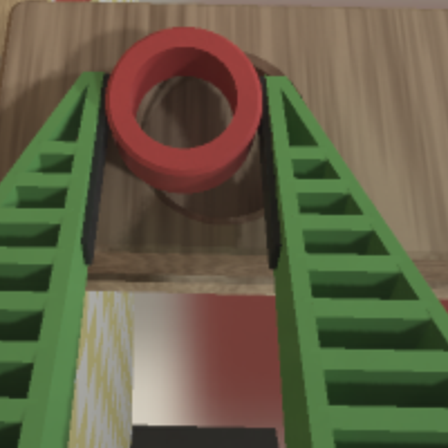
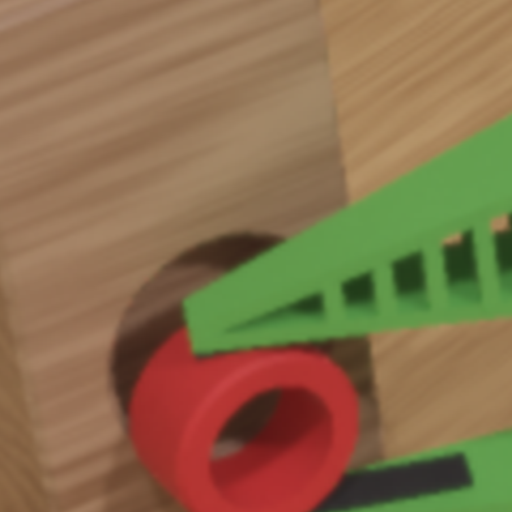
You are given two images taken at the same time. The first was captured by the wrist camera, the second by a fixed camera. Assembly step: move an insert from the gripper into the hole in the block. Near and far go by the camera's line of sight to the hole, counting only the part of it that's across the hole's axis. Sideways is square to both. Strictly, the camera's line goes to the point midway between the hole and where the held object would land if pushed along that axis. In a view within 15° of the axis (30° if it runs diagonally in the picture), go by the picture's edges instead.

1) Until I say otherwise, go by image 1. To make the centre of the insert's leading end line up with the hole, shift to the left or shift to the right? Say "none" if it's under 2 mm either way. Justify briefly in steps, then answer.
Leading end at (184, 121), hole at (222, 131)
Gap along the axis ≈ 0.3 mm
Pushed straight in, it lands at (184, 121)
Its miss has a component of 38.8 px to the left
Scale that way ≈ 4.82 px/mm
Offset = 38.8 / 4.82 = 8.0 mm
So: Right
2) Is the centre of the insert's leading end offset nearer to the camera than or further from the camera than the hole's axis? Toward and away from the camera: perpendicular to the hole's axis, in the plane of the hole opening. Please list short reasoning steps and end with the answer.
Image 1: leading end at (184, 121), hole at (222, 131)
Image 2: leading end at (221, 398), hole at (223, 348)
Let g be the gap along the axis, d the offset away from image 1's camera, and s the offset to the right in image 1
s ≈ -8.1 mm
In image 1 it looks 0.5 mm out along the axis: 0.3 g + 0.95 d + 0.09 s = 0.5
In image 2 it looks 4.7 mm out along the axis: 0.63 g - 0.45 d - 0.63 s = 4.7
Solving: g = 0.2 mm, d = 1.2 mm
So: Further
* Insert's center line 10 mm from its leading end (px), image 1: (184, 105)
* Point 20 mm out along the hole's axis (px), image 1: (228, 99)
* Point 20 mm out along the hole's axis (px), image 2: (289, 409)
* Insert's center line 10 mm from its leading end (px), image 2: (253, 429)
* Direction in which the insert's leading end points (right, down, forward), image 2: [-0.58, -0.44, 0.68]
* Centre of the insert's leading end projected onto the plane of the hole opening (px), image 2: (219, 397)
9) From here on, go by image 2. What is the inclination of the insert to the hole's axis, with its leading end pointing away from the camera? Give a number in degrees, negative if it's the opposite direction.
-1
